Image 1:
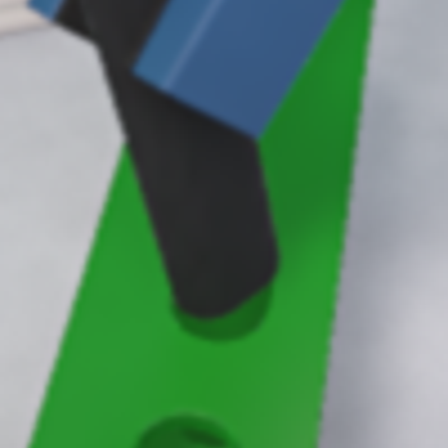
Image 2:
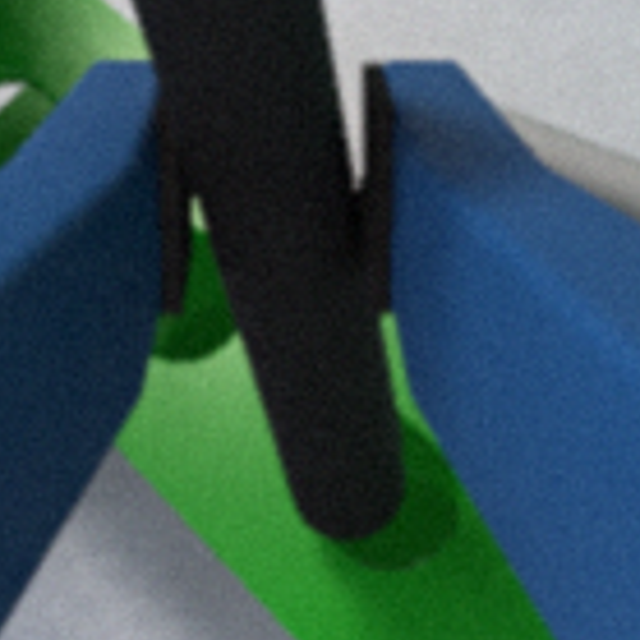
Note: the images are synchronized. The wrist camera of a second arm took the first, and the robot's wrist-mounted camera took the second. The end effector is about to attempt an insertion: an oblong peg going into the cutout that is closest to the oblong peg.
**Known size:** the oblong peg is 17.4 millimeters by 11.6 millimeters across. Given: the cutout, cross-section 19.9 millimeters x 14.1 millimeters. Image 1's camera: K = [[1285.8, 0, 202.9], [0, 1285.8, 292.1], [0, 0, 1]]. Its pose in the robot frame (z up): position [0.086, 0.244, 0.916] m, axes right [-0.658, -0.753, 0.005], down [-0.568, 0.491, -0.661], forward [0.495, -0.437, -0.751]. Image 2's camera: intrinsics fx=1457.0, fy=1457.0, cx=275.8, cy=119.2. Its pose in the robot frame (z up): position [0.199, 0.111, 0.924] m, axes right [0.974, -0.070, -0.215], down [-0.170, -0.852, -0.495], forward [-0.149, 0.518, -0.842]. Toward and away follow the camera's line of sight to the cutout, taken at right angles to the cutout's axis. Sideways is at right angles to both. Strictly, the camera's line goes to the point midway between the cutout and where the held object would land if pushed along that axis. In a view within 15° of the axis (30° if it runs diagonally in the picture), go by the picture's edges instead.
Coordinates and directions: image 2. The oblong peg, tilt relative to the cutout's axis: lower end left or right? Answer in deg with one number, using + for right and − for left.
-8
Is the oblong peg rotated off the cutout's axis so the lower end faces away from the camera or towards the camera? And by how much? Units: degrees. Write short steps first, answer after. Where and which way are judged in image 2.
If it were straight, the oblong peg would be seen about 20° from end-on
It's seen about 28° from end-on
Its top leans 28 - 20 = 8° away from the camera, so its lower end points towards the camera
Final answer: towards, 8°
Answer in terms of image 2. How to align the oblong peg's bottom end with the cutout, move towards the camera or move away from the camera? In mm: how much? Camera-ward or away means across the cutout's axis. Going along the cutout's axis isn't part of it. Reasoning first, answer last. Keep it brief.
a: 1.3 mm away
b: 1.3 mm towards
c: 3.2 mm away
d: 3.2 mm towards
Image 2: lower end at [348, 464], cutout at [370, 479]
Image 1: lower end at [227, 279], cutout at [222, 288]
Let g be the gap along the axis, d the offset away from image 2's camera, and s the offset to the right in image 2
s ≈ -1.3 mm
In image 2 it looks 2.5 mm out along the axis: 0.32 g + 0.95 d + 0.01 s = 2.5
In image 1 it looks 1.3 mm out along the axis: 0.66 g - 0.68 d + 0.3 s = 1.3
Solving: g = 3.9 mm, d = 1.3 mm
Final answer: b
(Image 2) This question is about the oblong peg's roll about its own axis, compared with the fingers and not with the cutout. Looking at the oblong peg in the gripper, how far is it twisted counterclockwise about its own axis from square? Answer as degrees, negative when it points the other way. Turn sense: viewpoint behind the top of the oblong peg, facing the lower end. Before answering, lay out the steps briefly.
Across its lower end, its midline runs from [298, 468] to [397, 460]
Square in the fingers, that would run from [298, 468] to [397, 461]
So it's rolled about 0°
Final answer: 0
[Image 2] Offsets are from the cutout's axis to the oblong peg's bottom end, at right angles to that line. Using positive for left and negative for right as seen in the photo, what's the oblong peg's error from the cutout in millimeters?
+1.3 mm
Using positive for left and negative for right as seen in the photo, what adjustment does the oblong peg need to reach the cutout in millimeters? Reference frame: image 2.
-1.3 mm
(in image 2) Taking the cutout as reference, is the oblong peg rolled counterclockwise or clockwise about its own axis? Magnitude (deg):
clockwise, 41°
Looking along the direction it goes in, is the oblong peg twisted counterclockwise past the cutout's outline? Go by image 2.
No.
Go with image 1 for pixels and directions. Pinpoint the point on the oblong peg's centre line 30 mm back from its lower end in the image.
[190, 133]
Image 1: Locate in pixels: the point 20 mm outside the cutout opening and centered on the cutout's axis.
[224, 191]
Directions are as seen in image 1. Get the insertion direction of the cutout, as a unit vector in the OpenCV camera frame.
[-0.01, 0.66, 0.75]
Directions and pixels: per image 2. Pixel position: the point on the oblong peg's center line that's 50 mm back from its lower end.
[274, 167]
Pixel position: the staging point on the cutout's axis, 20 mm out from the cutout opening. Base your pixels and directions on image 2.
[336, 418]
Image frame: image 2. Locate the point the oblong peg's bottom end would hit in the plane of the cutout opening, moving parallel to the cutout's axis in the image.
[354, 475]
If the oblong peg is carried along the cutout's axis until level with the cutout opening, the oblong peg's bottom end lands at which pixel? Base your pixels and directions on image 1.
[226, 296]
